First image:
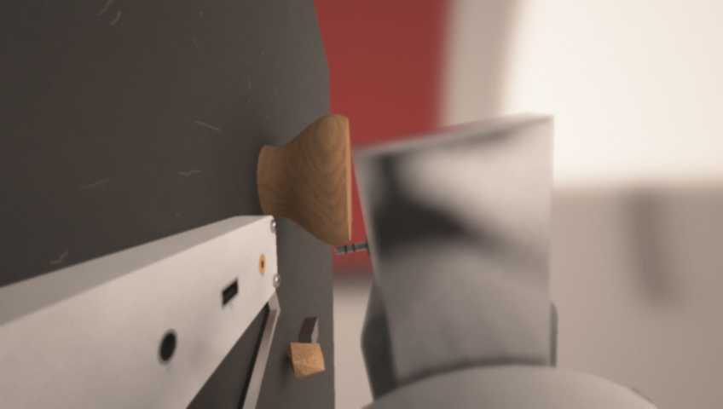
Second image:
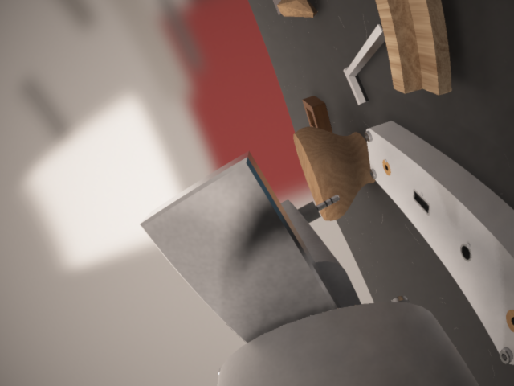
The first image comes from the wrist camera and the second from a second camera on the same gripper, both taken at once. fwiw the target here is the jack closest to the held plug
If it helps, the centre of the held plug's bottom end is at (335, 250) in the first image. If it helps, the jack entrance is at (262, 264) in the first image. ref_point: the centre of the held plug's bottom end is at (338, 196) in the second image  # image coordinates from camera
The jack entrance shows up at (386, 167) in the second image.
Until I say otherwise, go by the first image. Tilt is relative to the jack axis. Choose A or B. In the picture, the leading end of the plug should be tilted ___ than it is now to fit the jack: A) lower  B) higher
B

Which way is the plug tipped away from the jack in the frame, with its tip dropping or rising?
dropping

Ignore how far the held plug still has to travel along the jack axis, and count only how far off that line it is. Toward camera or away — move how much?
3 mm away from the camera.

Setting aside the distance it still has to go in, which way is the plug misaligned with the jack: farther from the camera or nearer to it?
Nearer

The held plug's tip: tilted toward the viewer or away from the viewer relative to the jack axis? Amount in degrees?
away, 4°
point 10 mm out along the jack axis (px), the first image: (285, 264)
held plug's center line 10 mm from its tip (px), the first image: (358, 246)
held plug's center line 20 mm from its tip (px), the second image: (307, 213)
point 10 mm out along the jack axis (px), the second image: (371, 173)
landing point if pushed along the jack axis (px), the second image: (388, 177)
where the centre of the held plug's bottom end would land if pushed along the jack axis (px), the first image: (260, 252)

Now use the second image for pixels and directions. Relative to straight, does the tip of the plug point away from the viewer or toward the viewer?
toward

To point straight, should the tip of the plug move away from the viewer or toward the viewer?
away
